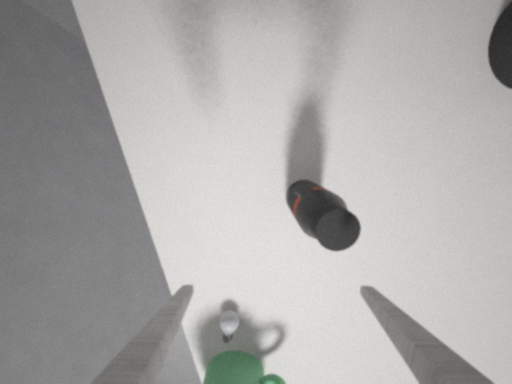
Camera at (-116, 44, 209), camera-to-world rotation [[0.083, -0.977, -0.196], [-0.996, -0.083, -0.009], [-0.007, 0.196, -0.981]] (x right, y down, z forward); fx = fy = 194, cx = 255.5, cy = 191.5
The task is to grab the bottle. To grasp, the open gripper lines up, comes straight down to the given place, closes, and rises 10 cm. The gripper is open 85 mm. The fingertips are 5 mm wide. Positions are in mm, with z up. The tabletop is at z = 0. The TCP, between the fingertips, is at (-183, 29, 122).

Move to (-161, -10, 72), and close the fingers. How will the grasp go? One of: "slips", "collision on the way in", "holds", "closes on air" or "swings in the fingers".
holds

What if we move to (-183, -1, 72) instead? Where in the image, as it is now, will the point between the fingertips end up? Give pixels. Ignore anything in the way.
(309, 247)
